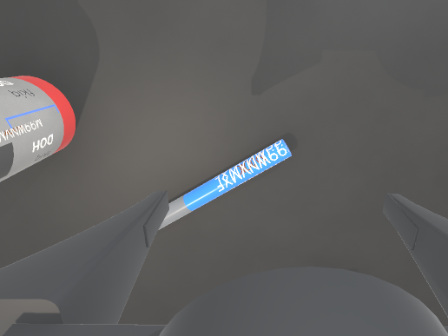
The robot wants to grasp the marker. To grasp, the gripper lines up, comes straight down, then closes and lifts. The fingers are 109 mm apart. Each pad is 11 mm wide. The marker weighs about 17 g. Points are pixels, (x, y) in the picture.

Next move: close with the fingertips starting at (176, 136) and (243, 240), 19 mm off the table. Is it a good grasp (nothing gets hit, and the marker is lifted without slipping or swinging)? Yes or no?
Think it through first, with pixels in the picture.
Way in: clear.
Between the pads: nothing. They close 3 mm short of it.
Answer: No
